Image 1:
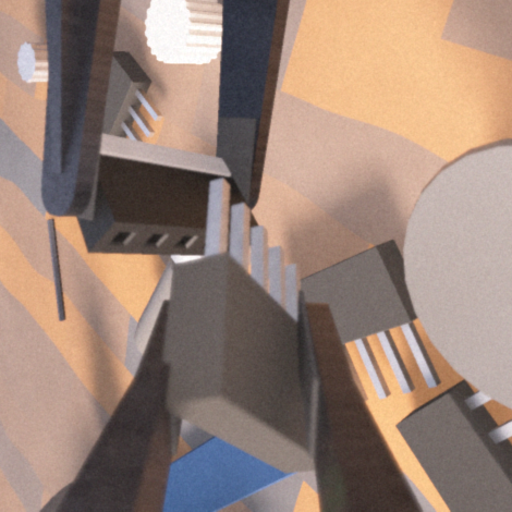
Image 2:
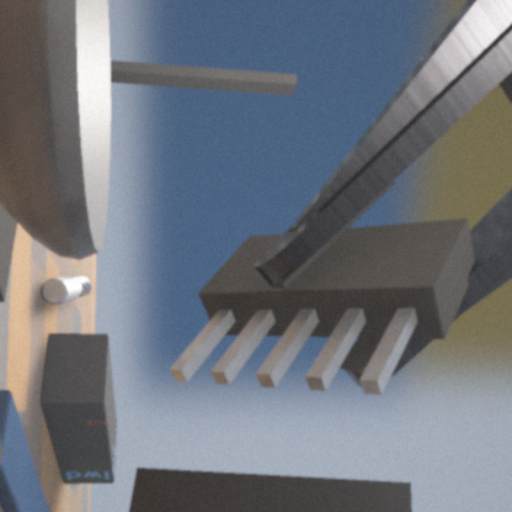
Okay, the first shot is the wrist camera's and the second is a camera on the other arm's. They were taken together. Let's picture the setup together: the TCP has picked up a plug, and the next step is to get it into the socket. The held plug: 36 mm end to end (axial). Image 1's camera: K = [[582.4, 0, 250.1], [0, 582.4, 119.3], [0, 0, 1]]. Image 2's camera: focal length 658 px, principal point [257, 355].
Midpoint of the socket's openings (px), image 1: [185, 242]
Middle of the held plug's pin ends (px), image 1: [259, 229]
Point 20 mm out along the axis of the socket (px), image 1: [225, 330]
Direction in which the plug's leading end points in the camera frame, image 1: [0.01, -0.74, 0.67]
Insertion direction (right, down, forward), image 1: [-0.43, -0.70, 0.57]
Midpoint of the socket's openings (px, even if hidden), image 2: [272, 485]
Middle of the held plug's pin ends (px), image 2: [265, 380]
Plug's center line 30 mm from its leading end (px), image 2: [342, 267]
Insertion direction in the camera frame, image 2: [-0.08, 0.86, -0.50]
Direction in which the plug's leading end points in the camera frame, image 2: [-0.45, 0.62, -0.64]
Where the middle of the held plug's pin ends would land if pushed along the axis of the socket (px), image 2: [260, 442]
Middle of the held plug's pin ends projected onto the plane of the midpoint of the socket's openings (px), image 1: [238, 190]
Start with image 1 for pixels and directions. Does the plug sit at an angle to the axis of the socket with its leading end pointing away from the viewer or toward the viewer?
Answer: Away
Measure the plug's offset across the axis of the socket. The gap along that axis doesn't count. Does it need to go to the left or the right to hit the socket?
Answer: left
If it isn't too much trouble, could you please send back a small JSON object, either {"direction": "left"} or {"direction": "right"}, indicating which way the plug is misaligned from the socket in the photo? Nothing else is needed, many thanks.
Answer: {"direction": "right"}
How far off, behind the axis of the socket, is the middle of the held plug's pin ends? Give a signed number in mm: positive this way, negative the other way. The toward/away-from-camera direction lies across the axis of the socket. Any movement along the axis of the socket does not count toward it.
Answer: -9.2
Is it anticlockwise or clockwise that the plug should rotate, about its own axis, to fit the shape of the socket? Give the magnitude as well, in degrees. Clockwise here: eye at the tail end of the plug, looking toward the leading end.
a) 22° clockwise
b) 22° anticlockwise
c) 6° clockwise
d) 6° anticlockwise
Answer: b
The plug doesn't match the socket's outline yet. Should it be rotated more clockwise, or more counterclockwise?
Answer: It should be rotated more counterclockwise.
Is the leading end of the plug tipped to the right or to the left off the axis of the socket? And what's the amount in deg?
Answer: Right, 25°
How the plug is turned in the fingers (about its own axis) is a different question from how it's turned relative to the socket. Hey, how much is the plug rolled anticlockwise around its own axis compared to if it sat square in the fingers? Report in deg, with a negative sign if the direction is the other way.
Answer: 26
